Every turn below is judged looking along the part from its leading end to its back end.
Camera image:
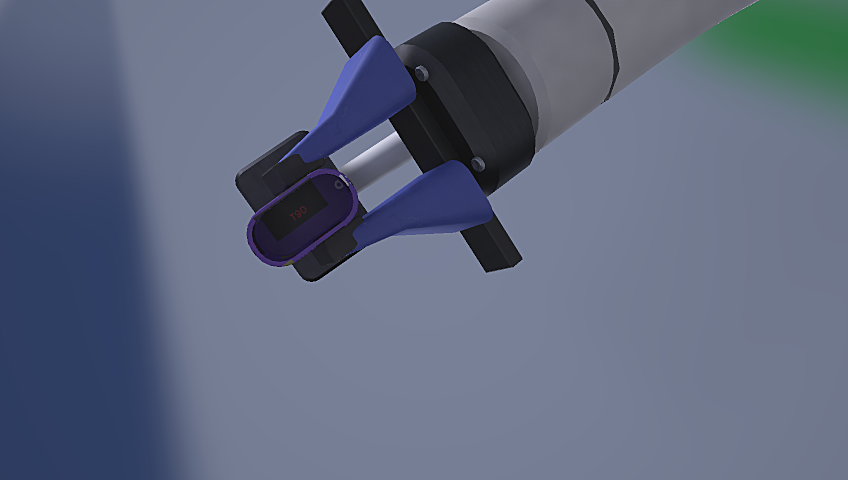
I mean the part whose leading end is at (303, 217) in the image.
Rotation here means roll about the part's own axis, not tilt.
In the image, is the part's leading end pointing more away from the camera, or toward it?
toward
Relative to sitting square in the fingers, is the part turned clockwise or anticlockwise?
anticlockwise
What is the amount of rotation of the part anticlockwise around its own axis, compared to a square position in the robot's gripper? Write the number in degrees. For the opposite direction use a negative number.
3.1
